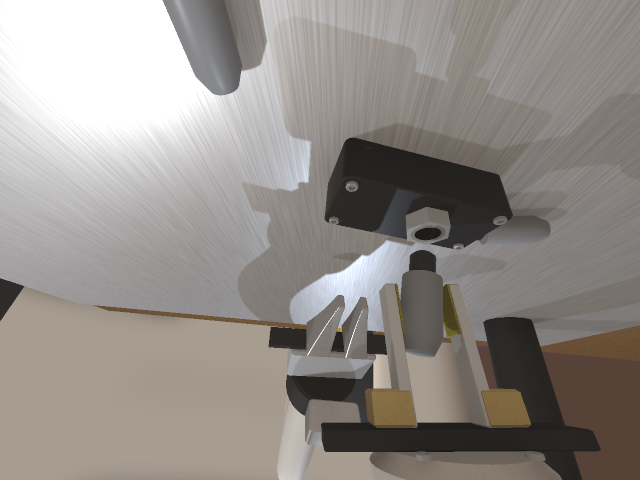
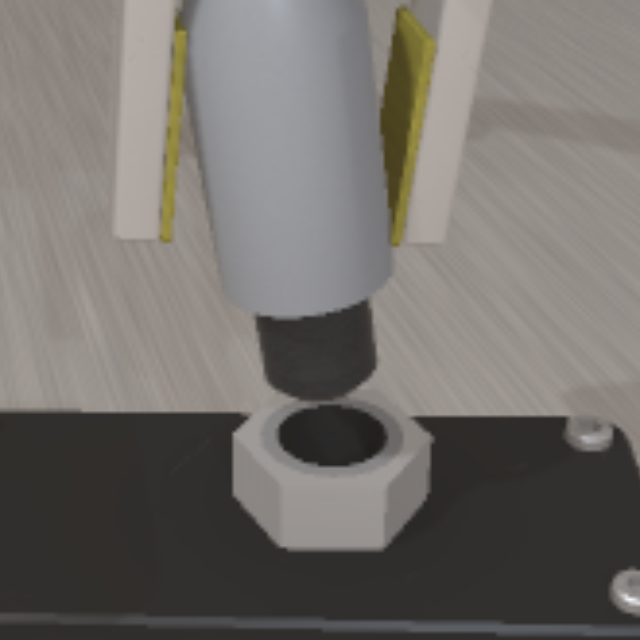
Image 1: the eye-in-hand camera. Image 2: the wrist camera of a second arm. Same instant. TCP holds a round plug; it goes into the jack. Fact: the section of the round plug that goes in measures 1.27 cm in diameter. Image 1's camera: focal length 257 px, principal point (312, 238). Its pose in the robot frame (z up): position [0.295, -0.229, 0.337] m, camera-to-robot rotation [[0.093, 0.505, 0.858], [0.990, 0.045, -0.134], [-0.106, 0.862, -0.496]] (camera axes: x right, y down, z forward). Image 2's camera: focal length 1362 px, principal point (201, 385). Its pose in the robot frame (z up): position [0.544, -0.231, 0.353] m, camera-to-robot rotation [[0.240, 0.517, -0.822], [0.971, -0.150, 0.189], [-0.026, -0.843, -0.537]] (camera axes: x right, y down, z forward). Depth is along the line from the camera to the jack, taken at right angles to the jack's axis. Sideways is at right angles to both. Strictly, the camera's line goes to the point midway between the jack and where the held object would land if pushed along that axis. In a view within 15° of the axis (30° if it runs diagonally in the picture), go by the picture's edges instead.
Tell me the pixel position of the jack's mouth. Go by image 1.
(427, 234)
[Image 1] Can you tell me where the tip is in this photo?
(422, 254)
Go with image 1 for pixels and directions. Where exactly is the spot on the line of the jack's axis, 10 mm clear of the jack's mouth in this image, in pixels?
(429, 250)
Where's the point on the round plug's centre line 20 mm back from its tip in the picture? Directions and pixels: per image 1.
(421, 289)
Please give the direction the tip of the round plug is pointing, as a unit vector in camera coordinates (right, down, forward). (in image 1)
[0.25, -0.83, 0.50]
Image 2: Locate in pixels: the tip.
(322, 380)
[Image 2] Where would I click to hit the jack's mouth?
(331, 435)
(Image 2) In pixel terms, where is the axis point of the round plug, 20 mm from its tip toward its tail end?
(299, 222)
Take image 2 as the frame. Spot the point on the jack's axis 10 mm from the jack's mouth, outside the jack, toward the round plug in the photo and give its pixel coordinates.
(333, 364)
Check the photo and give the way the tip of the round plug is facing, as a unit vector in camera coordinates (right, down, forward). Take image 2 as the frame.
[0.17, 0.83, 0.53]
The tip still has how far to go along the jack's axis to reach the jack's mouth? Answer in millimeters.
10.5 mm
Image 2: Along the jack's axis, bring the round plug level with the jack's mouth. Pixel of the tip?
(320, 455)
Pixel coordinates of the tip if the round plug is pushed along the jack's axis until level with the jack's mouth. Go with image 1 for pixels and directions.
(420, 237)
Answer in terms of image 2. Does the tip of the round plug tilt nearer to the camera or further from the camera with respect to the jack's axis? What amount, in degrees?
1.1 degrees further
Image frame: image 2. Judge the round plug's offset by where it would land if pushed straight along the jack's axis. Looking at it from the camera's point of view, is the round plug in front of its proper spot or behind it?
front
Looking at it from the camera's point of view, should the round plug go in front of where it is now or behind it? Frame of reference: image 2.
behind
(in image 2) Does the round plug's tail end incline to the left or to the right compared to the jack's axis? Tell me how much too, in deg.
8.1 degrees left
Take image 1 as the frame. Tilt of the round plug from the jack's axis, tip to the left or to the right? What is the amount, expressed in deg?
7.1 degrees right
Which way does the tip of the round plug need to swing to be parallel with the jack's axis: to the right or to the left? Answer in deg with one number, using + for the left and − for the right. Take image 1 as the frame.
7.1
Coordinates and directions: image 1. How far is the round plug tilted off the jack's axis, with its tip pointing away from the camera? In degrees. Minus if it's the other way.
4.1
